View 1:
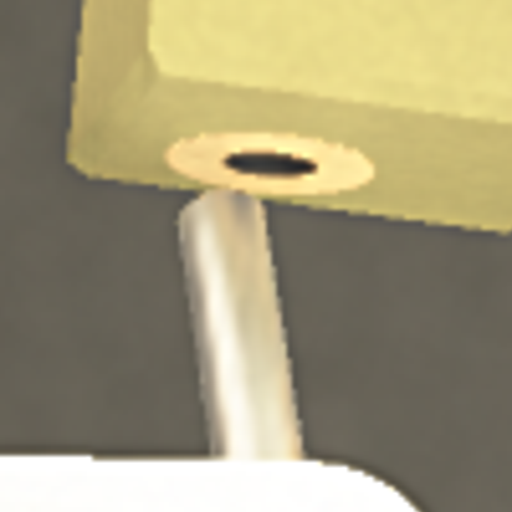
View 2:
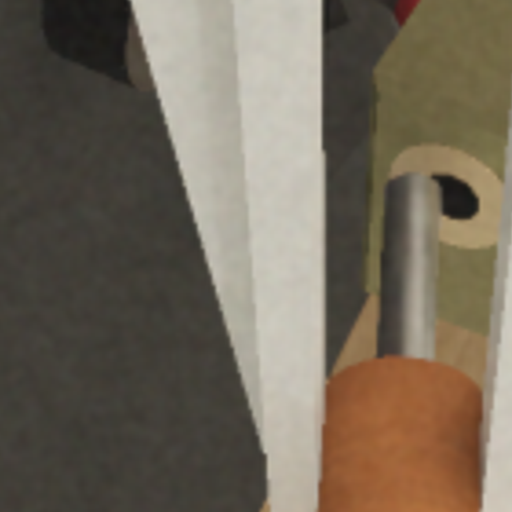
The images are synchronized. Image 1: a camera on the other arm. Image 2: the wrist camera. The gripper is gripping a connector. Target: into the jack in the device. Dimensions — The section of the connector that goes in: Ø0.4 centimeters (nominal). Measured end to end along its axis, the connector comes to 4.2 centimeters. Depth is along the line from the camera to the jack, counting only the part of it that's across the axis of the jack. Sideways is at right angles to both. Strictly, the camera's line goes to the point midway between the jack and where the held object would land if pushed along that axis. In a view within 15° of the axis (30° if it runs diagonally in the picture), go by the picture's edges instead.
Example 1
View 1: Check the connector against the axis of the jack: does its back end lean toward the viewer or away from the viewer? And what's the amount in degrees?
toward, 21 degrees

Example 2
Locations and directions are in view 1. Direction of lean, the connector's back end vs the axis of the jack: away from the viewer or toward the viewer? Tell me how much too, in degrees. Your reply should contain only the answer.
toward, 21 degrees

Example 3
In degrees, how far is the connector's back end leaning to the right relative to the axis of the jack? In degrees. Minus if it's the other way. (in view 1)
11

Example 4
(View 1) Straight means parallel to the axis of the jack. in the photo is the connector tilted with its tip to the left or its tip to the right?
left

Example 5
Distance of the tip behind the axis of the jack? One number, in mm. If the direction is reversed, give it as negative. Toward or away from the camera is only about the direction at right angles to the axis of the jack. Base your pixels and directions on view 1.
2

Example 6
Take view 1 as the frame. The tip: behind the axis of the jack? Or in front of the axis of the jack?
behind
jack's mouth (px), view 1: (270, 164)
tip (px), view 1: (219, 207)
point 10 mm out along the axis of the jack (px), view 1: (252, 380)
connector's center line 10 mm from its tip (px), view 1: (247, 391)
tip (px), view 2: (413, 184)
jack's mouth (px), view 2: (451, 196)
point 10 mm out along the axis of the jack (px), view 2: (393, 290)
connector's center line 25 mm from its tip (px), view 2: (399, 491)
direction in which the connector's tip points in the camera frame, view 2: [0.05, -0.87, 0.49]
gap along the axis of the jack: 2 mm
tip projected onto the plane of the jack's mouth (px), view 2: (422, 168)
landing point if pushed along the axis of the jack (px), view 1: (222, 171)
